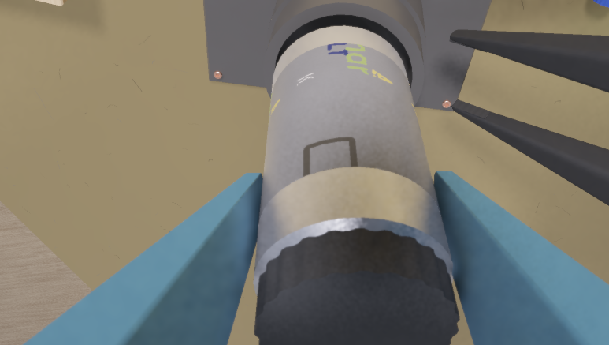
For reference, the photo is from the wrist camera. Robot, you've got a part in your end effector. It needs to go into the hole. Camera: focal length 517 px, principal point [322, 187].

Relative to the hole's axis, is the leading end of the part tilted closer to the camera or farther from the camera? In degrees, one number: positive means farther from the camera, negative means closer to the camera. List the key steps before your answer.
If it were straight, the part would be seen about 34° from end-on
It's seen about 33° from end-on
Its back end leans 34 - 33 = 1° closer to the camera, so its leading end points farther from the camera
Answer: 1
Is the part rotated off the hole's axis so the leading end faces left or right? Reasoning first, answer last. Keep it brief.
Leading end at [339, 85]
50 mm back along its center line: [345, 170]
If it were straight, that would be at [330, 172]
The difference has a component of 14.6 px right
At about 3.05 px/mm, that's 14.6 / 3.05 = 4.8 mm
Its back end leans asin(4.8 / 50) = 6° that way, so its leading end points left
Answer: Left
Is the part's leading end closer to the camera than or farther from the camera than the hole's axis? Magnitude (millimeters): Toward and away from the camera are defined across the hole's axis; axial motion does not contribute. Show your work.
Leading end at [339, 85], hole at [342, 79]
Gap along the axis ≈ 9.3 mm
Pushed straight in, it lands at [340, 72]
Its miss has a component of 6.5 px closer to the camera
Scale that way ≈ 2.08 px/mm
Offset = 6.5 / 2.08 = 3.1 mm
Answer: 3.1 mm closer
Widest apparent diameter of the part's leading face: 123 px
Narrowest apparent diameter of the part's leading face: 105 px
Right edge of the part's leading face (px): [400, 88]
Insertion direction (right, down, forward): [0.08, -0.71, 0.70]
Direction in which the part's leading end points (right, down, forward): [-0.02, -0.70, 0.72]
